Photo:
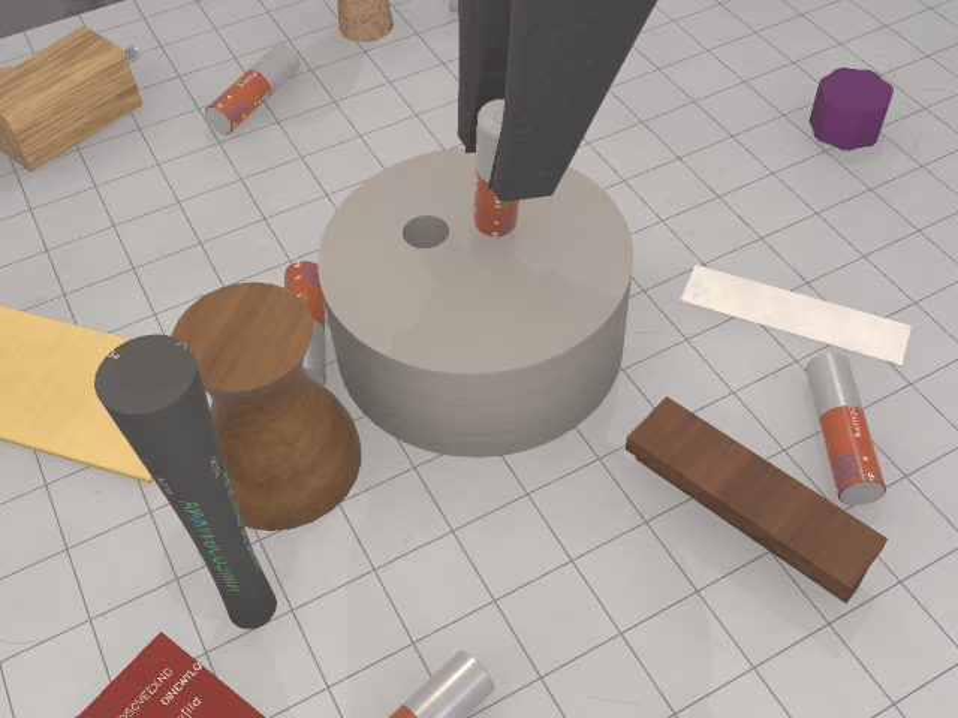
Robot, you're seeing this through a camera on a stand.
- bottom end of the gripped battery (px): (495, 219)
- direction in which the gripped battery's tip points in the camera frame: [-0.03, 0.46, 0.89]
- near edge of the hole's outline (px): (426, 248)
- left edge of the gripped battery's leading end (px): (473, 219)
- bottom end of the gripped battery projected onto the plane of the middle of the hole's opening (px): (495, 229)
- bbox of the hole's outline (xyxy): [402, 215, 449, 248]
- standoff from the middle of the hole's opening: 4.9 mm
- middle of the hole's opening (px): (425, 231)
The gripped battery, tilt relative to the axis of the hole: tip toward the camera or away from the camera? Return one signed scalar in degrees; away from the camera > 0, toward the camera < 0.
12
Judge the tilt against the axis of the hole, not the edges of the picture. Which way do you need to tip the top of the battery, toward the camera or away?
away
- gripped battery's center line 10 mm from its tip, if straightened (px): (494, 196)
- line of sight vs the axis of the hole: 46 deg
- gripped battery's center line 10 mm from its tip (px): (496, 201)
